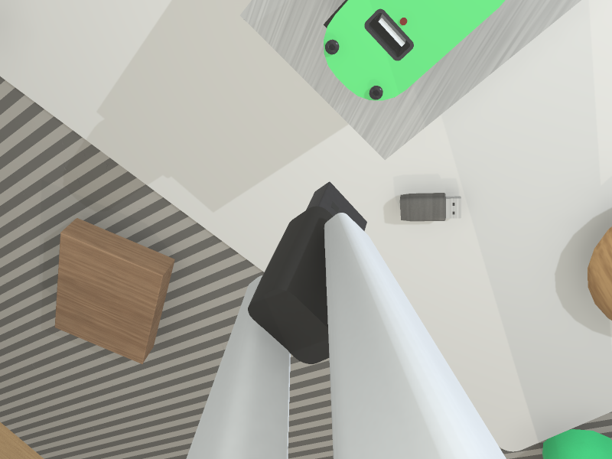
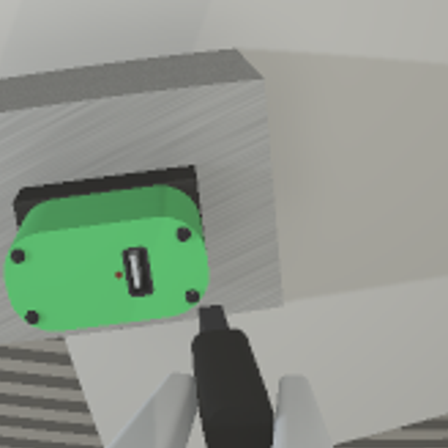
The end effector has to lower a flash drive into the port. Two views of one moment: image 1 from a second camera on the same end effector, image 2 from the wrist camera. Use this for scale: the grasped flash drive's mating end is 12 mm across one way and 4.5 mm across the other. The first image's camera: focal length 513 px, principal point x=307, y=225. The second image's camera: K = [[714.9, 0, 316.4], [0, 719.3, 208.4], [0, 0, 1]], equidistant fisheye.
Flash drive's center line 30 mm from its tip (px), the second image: x=237, y=427
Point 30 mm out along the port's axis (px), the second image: x=136, y=324
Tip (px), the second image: x=211, y=333
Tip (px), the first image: x=341, y=206
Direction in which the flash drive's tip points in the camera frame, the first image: [0.25, -0.56, 0.79]

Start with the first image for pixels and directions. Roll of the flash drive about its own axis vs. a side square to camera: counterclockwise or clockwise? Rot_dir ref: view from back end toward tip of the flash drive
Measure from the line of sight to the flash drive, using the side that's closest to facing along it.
Clockwise

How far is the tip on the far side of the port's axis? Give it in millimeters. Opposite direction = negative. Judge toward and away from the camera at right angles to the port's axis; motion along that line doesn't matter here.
20.5

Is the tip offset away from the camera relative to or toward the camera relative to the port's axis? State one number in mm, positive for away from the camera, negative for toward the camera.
20.5
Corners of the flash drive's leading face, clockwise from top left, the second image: x=197, y=306, x=222, y=303, x=225, y=359, x=201, y=362

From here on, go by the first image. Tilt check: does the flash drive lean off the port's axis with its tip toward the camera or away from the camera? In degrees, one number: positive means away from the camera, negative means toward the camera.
-2

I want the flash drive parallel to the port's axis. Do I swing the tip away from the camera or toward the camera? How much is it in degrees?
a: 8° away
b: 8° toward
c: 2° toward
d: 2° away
d
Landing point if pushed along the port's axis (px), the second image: x=194, y=222
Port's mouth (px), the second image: x=138, y=272
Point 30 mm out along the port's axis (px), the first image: x=377, y=65
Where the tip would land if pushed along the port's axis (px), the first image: x=374, y=105
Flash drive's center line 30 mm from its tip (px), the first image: x=303, y=305
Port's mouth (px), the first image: x=389, y=35
